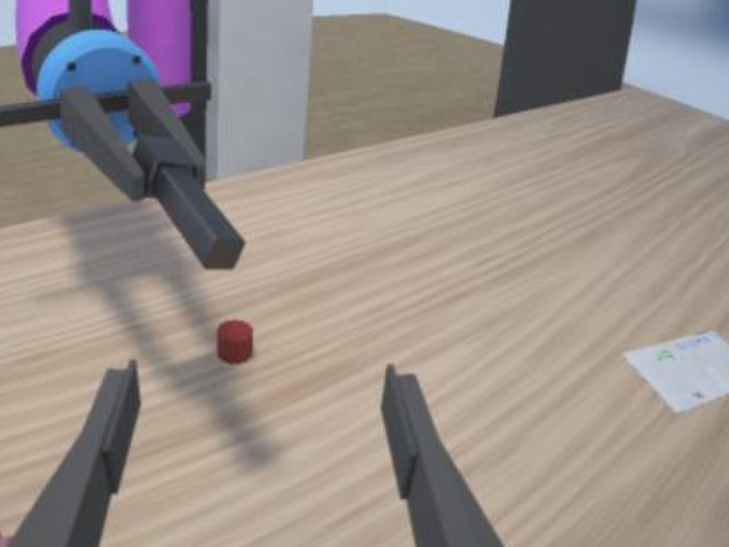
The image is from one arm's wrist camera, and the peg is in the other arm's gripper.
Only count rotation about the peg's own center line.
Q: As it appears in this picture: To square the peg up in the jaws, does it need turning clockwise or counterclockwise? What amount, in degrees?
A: 17 deg counterclockwise
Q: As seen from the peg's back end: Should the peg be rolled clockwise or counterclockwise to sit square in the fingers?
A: clockwise
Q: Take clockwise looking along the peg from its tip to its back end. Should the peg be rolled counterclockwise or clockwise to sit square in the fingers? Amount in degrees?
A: 17 deg counterclockwise
